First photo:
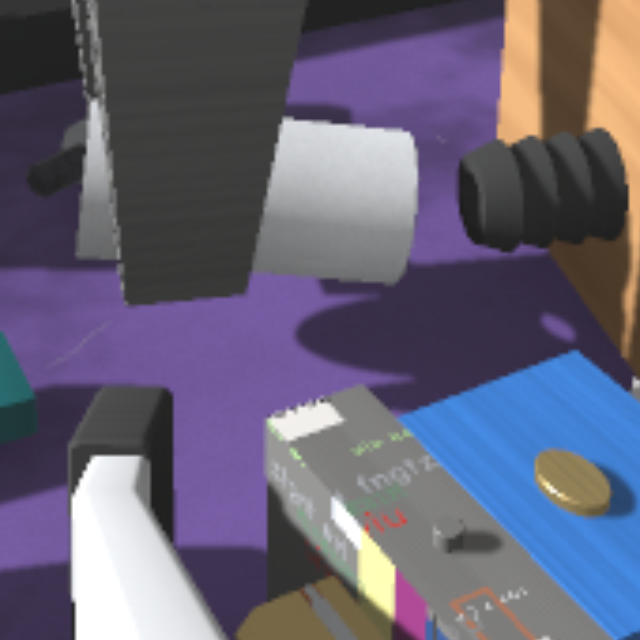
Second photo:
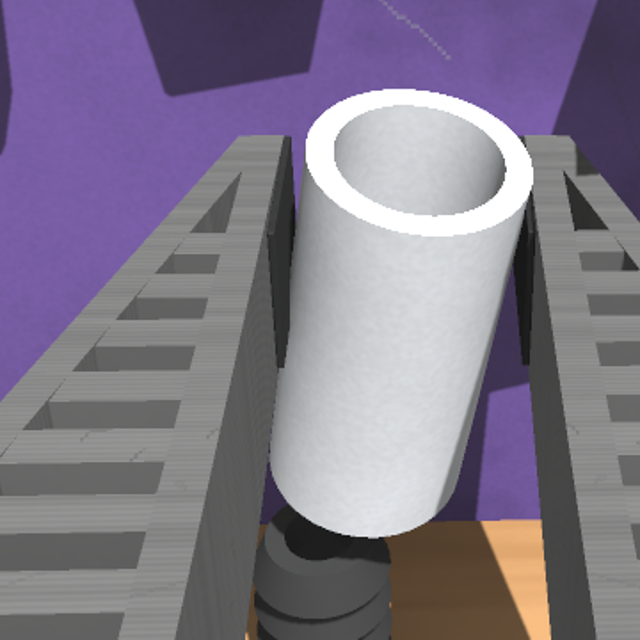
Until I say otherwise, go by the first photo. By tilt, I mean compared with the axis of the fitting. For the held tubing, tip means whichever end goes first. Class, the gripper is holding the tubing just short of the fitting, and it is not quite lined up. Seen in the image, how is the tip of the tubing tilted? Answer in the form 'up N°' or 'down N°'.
down 12°
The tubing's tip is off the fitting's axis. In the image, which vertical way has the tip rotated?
Down
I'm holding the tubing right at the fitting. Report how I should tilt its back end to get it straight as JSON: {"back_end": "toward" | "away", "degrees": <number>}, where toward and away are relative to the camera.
{"back_end": "toward", "degrees": 3}
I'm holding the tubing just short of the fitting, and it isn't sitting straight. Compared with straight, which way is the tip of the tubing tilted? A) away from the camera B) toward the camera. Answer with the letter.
B
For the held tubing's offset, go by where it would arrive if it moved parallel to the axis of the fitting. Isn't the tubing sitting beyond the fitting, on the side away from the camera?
Yes
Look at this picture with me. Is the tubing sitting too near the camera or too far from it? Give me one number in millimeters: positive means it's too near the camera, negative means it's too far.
-6 mm
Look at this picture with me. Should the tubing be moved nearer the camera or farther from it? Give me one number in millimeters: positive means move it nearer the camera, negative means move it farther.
+6 mm
